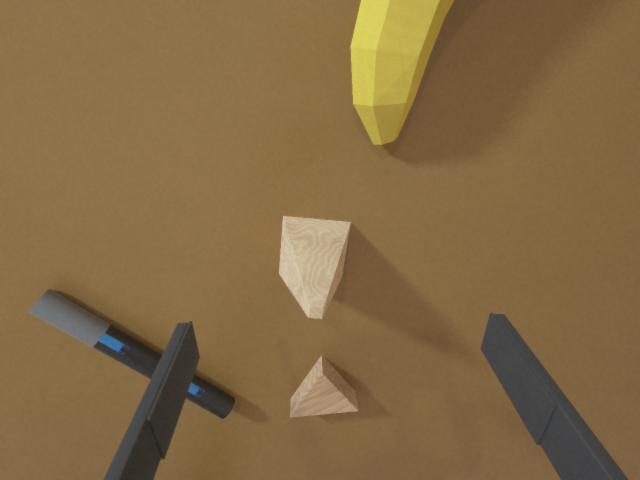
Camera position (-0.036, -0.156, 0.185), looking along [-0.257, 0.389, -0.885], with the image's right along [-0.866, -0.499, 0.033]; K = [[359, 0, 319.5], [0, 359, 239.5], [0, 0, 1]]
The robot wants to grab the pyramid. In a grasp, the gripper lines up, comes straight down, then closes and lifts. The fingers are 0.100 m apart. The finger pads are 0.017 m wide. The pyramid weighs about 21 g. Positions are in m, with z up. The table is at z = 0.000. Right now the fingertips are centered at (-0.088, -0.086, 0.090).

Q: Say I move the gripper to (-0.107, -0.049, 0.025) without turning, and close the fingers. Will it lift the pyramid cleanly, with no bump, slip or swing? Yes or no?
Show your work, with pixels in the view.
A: Open fingertips: (235, 312) and (413, 308)
Their height above the table: 0.025 m
Way in: clear.
Between the pads: nothing. They close 0.004 m to the side of it.
Answer: No
